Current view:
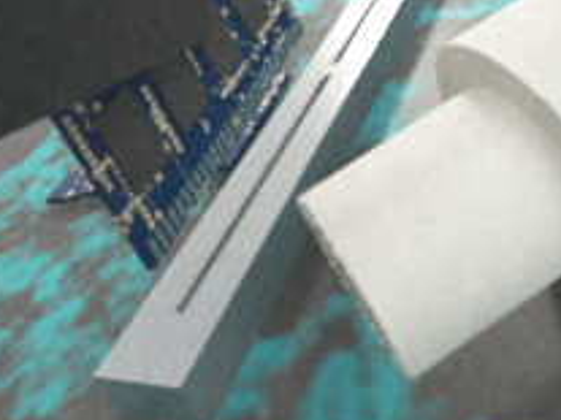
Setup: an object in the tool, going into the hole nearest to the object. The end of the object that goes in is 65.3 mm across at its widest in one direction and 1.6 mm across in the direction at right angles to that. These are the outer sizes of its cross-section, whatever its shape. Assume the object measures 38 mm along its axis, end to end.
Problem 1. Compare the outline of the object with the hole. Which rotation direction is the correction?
Clockwise
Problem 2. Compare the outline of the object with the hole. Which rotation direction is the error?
Counterclockwise
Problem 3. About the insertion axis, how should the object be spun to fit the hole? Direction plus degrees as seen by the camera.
CW 2.5°
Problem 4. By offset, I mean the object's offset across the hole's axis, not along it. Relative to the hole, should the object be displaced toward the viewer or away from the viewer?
Away from the viewer
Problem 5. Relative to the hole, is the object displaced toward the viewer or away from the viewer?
Toward the viewer
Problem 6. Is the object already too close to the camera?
Yes
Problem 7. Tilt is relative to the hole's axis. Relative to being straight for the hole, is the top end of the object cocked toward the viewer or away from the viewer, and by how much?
Toward the viewer, 3.4°
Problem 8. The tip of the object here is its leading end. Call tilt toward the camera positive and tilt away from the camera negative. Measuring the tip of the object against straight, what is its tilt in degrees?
-3.4°
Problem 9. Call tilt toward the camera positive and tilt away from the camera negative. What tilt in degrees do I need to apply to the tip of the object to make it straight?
+3.4°
